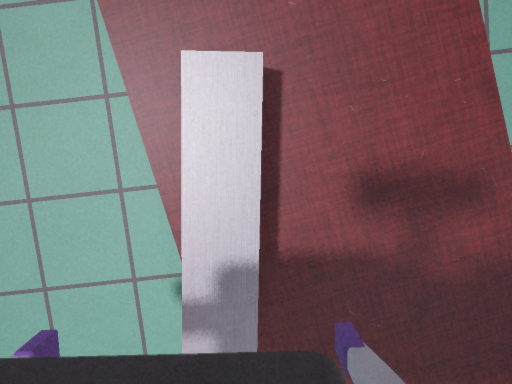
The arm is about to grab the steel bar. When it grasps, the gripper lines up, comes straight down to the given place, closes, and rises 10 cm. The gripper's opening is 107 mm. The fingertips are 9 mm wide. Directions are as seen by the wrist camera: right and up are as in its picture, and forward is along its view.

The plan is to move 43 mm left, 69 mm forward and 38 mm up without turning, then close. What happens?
A finger hits the steel bar on the way in.

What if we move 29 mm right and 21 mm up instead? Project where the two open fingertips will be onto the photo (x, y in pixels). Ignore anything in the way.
(134, 289) and (409, 282)

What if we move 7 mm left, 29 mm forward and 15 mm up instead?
(76, 285) and (306, 279)

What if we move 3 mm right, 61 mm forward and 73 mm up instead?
(124, 166) and (317, 161)
